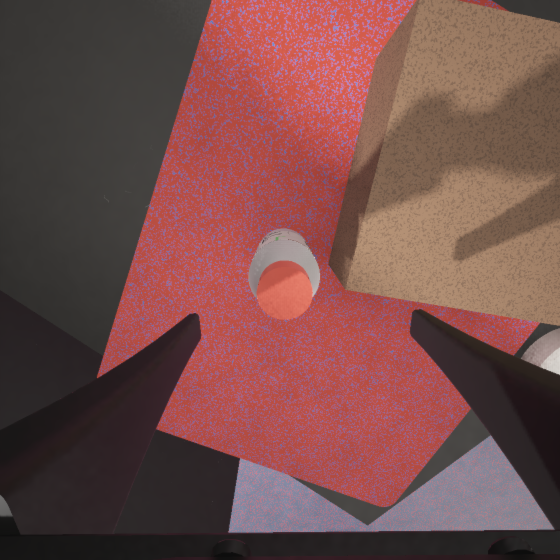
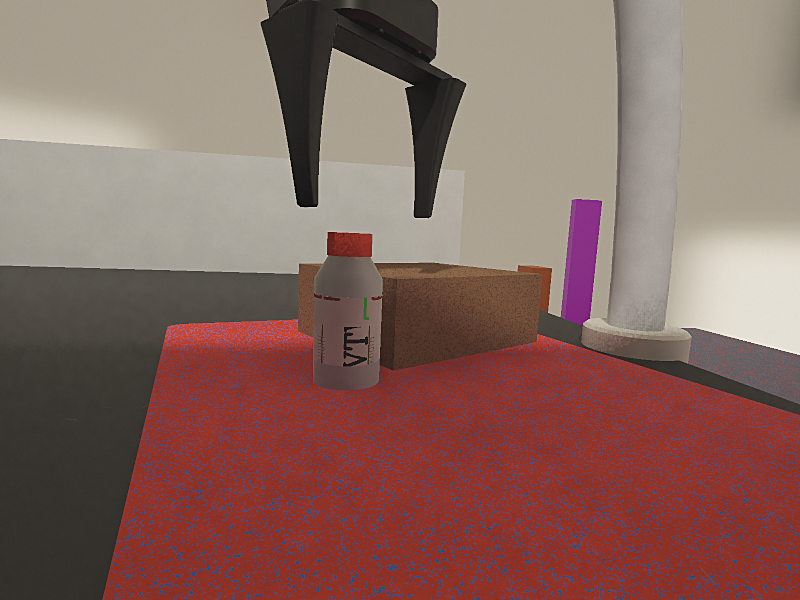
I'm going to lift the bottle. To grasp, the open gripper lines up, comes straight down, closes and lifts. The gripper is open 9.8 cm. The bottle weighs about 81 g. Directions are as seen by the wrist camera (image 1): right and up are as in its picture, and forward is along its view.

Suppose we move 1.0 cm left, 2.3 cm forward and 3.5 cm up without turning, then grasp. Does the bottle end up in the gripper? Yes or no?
No
